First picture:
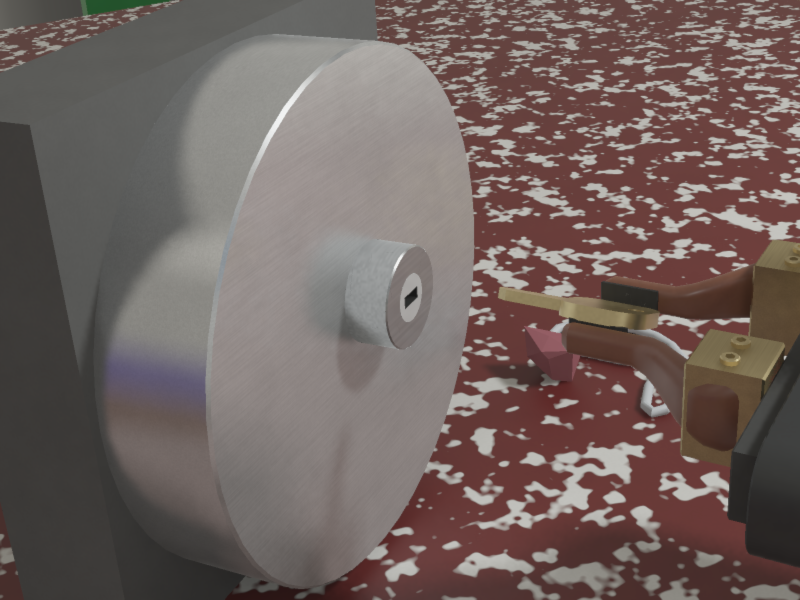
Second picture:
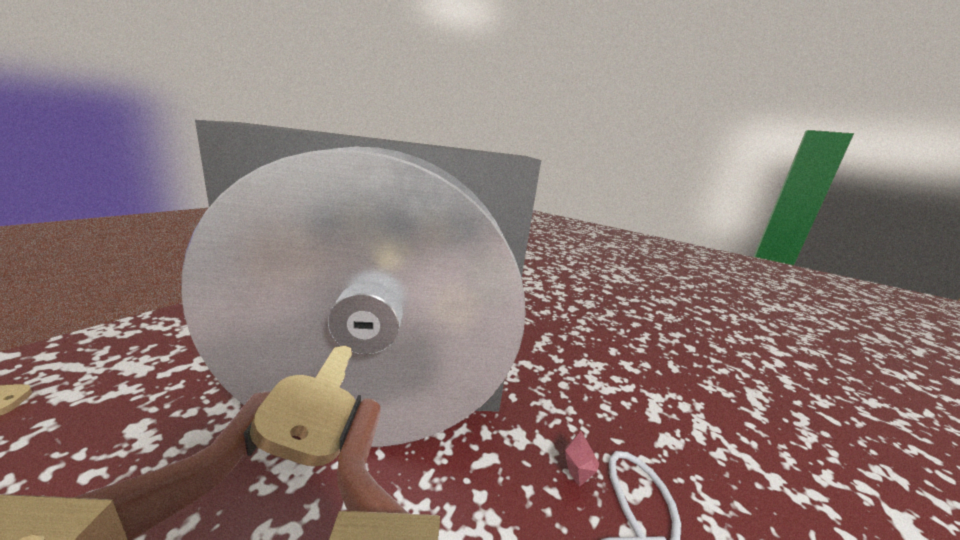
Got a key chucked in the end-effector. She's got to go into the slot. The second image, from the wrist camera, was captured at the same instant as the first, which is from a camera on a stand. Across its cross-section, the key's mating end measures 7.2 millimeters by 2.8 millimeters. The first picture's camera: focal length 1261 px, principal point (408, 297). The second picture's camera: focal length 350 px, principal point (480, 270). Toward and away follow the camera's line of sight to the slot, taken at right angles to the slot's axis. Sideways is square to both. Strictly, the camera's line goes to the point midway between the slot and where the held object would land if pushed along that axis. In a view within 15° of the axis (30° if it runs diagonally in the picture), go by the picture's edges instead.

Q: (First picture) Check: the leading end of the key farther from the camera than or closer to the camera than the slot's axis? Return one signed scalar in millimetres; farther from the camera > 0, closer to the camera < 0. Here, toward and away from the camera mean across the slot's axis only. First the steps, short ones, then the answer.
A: The first picture: tip at (500, 292), slot at (410, 297)
The second picture: tip at (346, 350), slot at (363, 325)
Let g be the gap along the axis, d the offset away from the first picture's camera, and s the offset downward in the first picture
s ≈ -5.0 mm
In the first picture it looks 22.5 mm out along the axis: 0.91 g + 0.42 d = 22.5
In the second picture it looks -1.8 mm across the axis (right is positive): 0.99 d - 0.14 s = -1.8
Solving: g = 25.9 mm, d = -2.5 mm
=> -2.5
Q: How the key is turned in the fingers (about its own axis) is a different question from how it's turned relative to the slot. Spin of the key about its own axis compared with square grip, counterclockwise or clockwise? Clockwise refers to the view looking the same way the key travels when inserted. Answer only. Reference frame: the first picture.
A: clockwise
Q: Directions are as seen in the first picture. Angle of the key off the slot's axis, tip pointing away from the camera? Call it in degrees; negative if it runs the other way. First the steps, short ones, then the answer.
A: Tip at (500, 292)
30 mm back along its center line: (611, 313)
If it were straight, that would be at (613, 309)
The difference has a component of 1.5 px closer to the camera
At about 1.11 px/mm, that's 1.5 / 1.11 = 1.4 mm
Its back end leans asin(1.4 / 30) = 3° that way, so its tip points farther from the camera
=> 3
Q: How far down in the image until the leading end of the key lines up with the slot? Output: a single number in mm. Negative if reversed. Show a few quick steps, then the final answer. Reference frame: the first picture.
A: Tip at (500, 292), slot at (410, 297)
Gap along the axis ≈ 25.9 mm
Pushed straight in, it lands at (409, 278)
Its miss has a component of 18.9 px up in the image
Scale that way ≈ 3.76 px/mm
Offset = 18.9 / 3.76 = 5.0 mm
=> 5.0
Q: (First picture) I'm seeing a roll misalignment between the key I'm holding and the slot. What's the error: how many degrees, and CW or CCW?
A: 22° CW
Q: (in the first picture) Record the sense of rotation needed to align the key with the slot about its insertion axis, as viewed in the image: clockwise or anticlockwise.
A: anticlockwise
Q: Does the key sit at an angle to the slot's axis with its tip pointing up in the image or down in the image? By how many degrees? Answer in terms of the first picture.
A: up, 2°
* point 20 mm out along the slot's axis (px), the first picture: (479, 308)
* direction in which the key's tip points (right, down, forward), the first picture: [-0.87, -0.17, 0.46]
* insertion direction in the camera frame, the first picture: [-0.90, -0.15, 0.42]
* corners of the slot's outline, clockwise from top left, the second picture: (353, 321), (373, 322), (373, 329), (353, 328)
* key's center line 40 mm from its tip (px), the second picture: (289, 451)
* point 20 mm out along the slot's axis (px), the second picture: (350, 353)
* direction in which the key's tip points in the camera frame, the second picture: [-0.03, -0.36, 0.93]
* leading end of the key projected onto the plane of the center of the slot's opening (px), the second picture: (363, 313)
